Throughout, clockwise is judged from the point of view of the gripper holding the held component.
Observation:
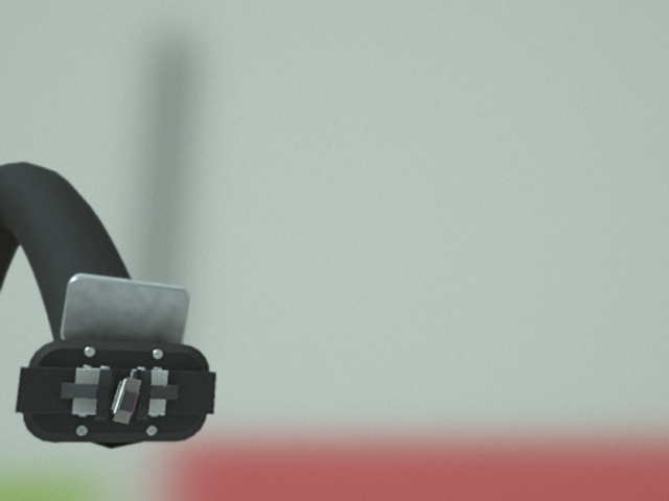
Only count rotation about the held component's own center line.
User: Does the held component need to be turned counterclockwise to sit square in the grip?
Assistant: no

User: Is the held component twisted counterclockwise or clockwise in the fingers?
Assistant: counterclockwise
